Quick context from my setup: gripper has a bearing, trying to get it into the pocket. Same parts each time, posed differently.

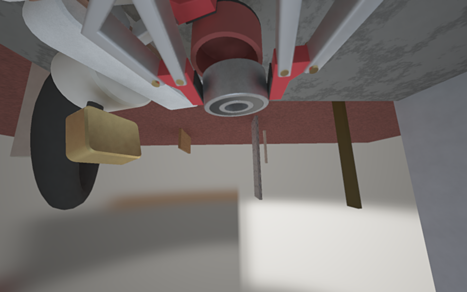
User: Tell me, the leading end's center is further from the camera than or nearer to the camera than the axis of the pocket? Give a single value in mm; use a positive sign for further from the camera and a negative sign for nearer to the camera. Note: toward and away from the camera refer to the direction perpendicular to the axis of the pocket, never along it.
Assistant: -1

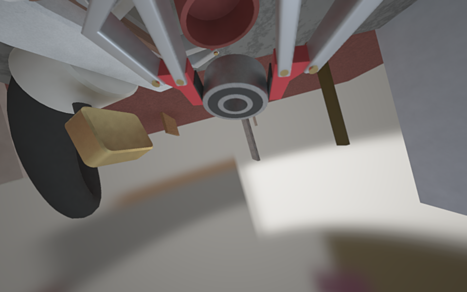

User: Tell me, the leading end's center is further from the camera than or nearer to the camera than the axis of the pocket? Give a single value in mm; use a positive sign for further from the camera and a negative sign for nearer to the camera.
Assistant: 12

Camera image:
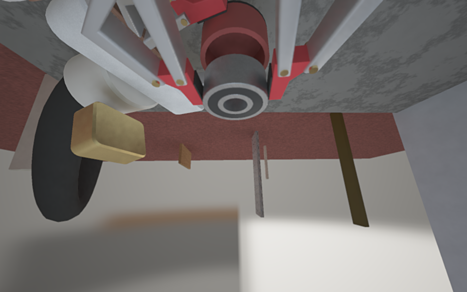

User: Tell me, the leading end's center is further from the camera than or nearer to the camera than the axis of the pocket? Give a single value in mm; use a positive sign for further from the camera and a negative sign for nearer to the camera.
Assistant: 0

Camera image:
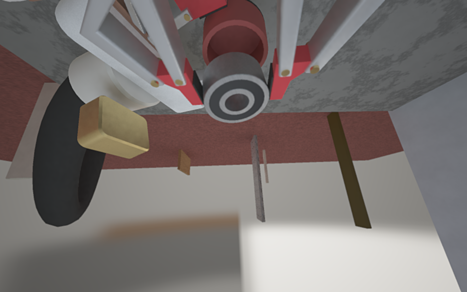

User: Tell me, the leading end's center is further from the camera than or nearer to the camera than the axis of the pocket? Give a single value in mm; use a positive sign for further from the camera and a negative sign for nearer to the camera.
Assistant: 0

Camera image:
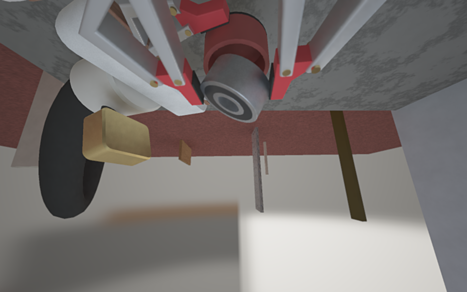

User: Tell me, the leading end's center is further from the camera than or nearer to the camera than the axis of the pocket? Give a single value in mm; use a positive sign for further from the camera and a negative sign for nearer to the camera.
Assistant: -7

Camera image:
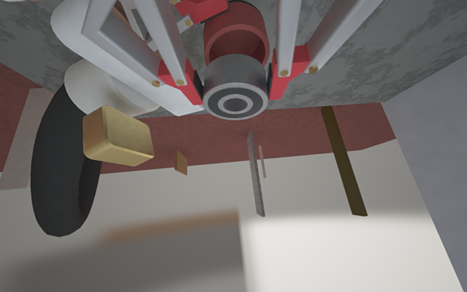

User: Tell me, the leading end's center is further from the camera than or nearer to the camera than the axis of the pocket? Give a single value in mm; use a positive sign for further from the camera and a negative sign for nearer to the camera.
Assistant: -4
